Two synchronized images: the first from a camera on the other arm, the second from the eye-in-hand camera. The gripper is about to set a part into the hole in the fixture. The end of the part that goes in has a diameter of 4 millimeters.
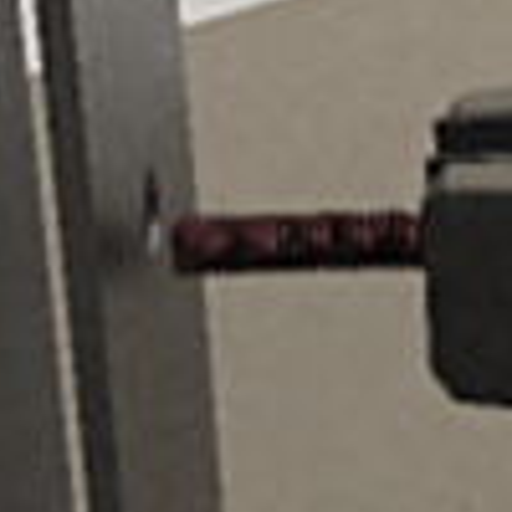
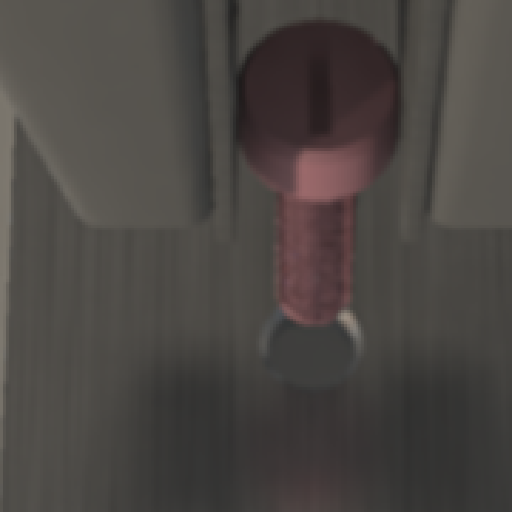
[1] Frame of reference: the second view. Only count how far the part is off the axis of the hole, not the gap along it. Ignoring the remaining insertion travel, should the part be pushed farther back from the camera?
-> No.
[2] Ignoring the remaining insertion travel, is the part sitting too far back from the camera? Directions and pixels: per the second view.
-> Yes.
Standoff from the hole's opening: 1.2 mm
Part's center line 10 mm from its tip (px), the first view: [341, 241]
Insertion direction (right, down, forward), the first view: [-0.96, 0.00, 0.27]
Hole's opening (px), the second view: [310, 344]
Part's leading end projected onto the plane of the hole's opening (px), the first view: [154, 246]
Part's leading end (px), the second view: [314, 293]
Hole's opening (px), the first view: [151, 208]
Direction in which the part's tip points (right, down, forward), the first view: [-0.96, 0.00, 0.27]
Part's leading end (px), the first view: [175, 246]
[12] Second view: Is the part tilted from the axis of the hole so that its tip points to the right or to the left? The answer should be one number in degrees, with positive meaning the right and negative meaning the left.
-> 0
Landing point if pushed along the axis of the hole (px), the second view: [313, 305]
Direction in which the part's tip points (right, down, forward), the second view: [0.00, 0.29, 0.96]
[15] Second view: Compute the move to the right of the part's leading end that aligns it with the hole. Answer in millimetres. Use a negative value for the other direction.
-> -0.1
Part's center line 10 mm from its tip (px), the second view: [316, 190]
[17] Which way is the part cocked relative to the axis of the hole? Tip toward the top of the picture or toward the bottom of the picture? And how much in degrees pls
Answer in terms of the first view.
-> 0 degrees
